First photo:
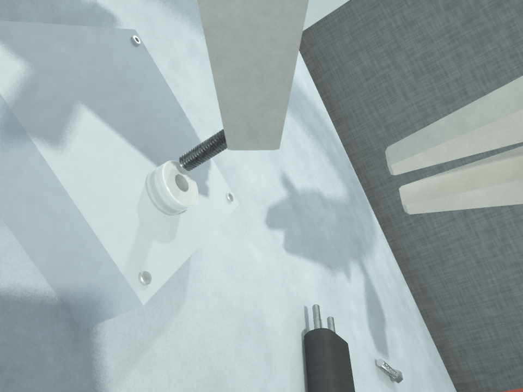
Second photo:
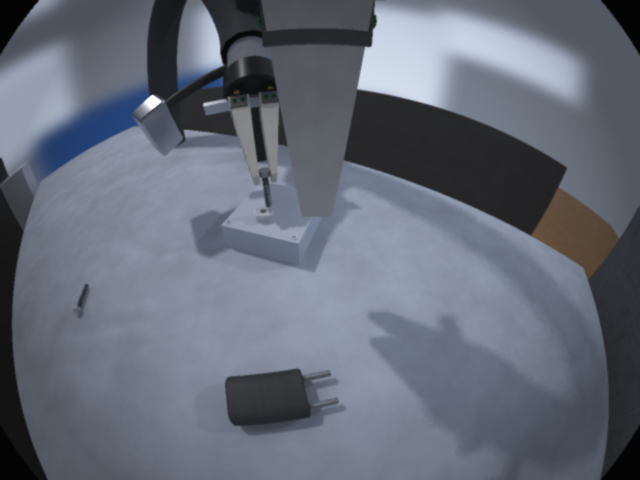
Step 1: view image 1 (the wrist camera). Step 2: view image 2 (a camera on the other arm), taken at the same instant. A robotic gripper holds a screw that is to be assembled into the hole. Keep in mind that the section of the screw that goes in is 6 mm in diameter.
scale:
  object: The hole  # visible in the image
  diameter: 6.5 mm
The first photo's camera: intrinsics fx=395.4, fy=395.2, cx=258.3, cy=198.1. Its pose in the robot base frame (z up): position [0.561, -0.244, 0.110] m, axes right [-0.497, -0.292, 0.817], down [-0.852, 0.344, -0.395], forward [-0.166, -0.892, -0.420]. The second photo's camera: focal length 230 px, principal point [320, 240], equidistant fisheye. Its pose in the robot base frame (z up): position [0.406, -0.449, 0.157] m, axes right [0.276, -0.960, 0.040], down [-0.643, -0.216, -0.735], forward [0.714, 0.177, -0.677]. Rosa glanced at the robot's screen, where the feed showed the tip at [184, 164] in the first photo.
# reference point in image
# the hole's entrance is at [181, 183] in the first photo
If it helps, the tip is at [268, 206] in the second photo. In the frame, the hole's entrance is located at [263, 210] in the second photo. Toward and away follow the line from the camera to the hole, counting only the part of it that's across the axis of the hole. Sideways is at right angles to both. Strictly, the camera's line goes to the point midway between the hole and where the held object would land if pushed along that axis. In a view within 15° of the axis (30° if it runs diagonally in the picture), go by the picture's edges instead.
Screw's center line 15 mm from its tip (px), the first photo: [217, 143]
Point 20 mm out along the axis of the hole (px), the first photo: [228, 156]
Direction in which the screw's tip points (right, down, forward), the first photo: [-0.79, 0.40, 0.46]
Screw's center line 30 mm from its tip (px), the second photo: [264, 176]
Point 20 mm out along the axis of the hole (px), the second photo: [261, 192]
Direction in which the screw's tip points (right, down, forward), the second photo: [-0.01, 0.76, 0.65]
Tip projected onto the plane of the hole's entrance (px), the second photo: [269, 208]
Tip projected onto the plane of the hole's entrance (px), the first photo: [178, 167]
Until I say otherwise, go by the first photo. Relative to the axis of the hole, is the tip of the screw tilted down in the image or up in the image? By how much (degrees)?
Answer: Down, 1 degree
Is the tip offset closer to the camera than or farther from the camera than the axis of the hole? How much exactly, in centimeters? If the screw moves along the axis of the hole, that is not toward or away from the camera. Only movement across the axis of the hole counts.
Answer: Farther, 0.31 cm
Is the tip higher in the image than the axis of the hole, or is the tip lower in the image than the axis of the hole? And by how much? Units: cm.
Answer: Higher, 0.50 cm
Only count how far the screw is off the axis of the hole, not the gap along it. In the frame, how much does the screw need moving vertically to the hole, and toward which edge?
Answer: 5.0 mm, toward the bottom edge
